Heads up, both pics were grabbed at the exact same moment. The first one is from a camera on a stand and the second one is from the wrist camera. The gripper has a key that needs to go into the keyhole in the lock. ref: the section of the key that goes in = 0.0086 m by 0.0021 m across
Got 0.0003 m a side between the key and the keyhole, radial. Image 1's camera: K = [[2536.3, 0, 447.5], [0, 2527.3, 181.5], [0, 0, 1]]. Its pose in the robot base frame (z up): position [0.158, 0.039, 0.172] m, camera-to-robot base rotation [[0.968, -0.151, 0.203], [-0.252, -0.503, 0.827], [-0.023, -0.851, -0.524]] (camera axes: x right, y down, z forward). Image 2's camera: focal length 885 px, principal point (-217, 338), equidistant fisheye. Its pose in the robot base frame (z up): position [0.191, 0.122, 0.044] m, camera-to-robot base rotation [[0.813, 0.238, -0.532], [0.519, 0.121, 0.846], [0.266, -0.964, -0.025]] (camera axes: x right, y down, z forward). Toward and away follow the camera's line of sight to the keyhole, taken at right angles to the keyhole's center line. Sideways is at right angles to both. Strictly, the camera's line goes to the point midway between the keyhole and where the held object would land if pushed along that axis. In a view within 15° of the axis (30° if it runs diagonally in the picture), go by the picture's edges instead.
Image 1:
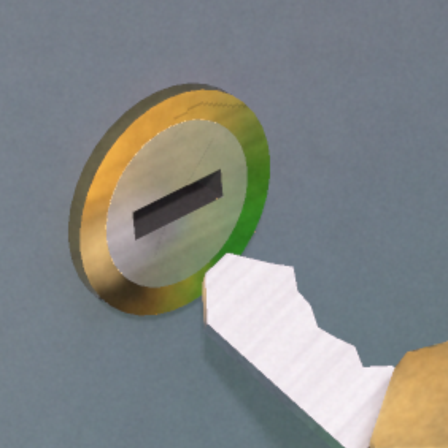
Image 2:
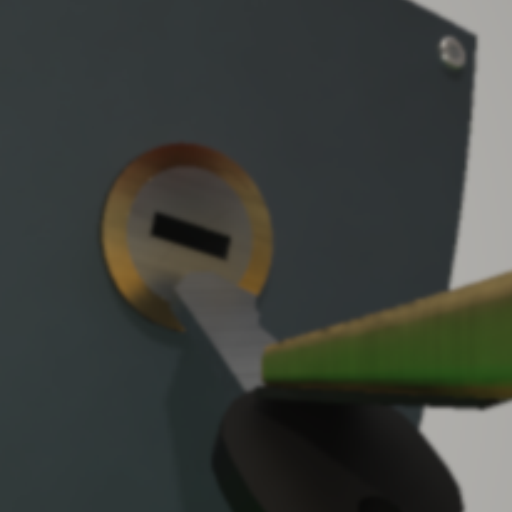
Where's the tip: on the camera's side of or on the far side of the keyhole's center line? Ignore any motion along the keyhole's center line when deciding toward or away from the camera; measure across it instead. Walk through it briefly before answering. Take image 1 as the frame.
Image 1: tip at (214, 268), keyhole at (178, 203)
Image 2: tip at (198, 281), keyhole at (191, 236)
Let g be the gap along the axis, d the offset away from image 1's camera, and s the offset downward in image 1
s ≈ 3.0 mm
In image 1 it looks 5.2 mm out along the axis: 0.73 g + 0.68 d - 0.01 s = 5.2
In image 2 it looks 4.5 mm across the axis (down is positive): 0.97 d + 0.24 s = 4.5
Solving: g = 3.5 mm, d = 3.9 mm
Answer: far side
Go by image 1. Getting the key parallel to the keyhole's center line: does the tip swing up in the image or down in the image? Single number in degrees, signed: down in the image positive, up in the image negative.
11
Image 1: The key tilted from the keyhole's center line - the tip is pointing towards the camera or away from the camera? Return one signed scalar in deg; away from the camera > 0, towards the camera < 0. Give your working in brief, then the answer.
If it were straight, the key would be seen about 48° from end-on
It's seen about 81° from end-on
Its back end leans 81 - 48 = 33° away from the camera, so its tip points towards the camera
Answer: -33
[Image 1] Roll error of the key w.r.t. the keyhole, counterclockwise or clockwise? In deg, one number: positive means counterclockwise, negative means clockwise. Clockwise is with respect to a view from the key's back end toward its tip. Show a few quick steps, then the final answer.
Across its tip, its midline runs from (203, 278) to (225, 257)
Matched to the keyhole, that would run from (204, 276) to (224, 259)
So it's rolled about 17° counterclockwise
Answer: 17
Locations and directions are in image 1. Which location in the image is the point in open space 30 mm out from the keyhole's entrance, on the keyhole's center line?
(435, 352)
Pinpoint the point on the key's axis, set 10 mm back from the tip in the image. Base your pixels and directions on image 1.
(305, 349)
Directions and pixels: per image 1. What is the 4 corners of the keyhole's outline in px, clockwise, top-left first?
(131, 211), (220, 168), (222, 196), (134, 240)
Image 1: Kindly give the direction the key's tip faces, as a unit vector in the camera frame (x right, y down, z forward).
[-0.74, -0.66, 0.12]
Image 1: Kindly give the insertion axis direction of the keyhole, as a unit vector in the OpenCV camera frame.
[-0.70, -0.36, 0.62]
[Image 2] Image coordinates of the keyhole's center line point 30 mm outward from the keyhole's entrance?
(348, 197)
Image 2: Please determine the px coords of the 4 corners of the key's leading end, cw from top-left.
(189, 271), (212, 271), (207, 290), (185, 290)
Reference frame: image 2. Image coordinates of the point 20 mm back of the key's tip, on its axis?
(290, 406)
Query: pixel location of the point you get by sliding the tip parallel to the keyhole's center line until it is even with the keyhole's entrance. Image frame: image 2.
(185, 282)
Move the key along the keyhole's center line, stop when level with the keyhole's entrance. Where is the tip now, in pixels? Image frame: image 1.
(187, 251)
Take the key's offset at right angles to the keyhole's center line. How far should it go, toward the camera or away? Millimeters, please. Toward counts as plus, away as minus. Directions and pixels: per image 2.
-1.7 mm
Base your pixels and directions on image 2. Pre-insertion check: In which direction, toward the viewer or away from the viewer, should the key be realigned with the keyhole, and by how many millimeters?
Away from the viewer, 1.7 mm
